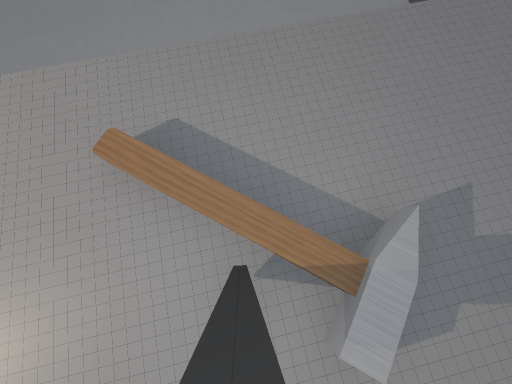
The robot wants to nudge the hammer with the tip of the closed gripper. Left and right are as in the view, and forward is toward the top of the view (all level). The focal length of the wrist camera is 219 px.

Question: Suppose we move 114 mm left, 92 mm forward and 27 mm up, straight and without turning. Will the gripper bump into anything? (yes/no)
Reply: no

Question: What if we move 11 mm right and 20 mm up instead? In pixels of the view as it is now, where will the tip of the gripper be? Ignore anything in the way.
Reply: (256, 276)

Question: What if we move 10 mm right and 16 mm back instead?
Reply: (254, 297)

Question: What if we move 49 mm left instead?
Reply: (171, 273)

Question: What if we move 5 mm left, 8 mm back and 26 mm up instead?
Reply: (229, 291)
